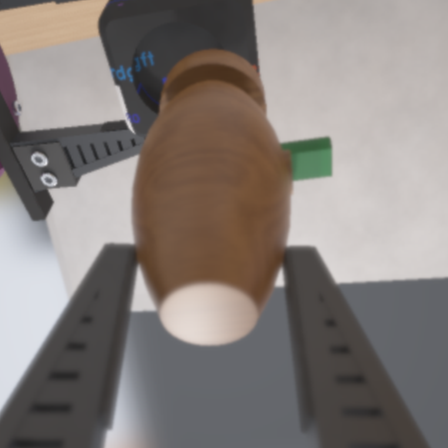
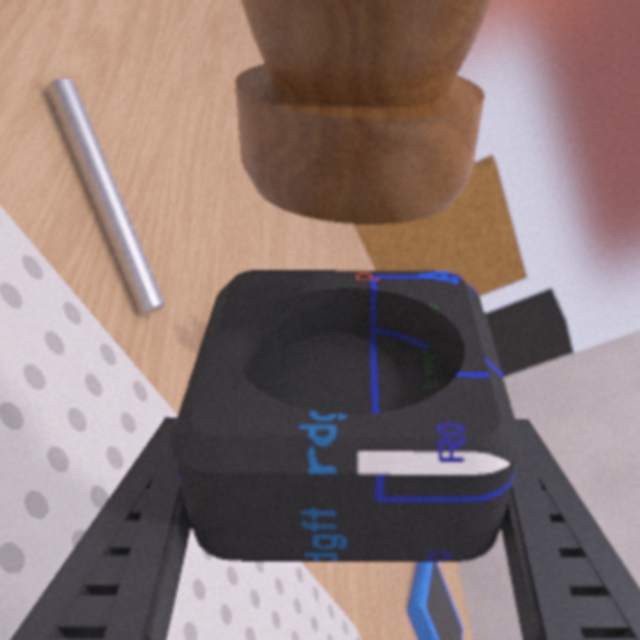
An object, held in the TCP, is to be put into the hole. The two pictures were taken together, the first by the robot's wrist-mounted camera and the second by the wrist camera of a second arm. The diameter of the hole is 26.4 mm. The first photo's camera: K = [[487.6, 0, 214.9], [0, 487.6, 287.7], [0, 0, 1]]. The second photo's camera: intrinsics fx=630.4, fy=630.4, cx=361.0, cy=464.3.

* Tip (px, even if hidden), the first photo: (213, 97)
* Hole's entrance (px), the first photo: (181, 75)
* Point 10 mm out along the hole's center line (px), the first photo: (178, 92)
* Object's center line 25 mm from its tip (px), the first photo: (212, 155)
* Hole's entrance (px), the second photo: (350, 343)
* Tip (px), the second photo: (356, 184)
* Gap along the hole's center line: 14.6 mm
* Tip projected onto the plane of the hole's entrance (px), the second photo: (355, 303)
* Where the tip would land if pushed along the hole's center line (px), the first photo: (215, 72)
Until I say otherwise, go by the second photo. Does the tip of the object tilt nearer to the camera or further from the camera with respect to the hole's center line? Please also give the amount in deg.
1° nearer
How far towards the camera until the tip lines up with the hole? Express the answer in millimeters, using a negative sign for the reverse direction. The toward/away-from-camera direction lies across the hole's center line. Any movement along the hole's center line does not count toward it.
9.1
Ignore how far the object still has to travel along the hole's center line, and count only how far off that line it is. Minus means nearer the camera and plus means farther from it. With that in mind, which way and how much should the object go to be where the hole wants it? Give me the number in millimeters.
-9.1 mm
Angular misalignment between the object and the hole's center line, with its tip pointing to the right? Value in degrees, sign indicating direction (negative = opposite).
-2
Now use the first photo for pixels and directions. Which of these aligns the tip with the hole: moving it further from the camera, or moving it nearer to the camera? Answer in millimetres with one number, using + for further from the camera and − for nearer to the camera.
2.2
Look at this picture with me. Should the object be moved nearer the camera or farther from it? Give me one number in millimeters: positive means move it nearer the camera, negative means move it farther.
-2.2 mm
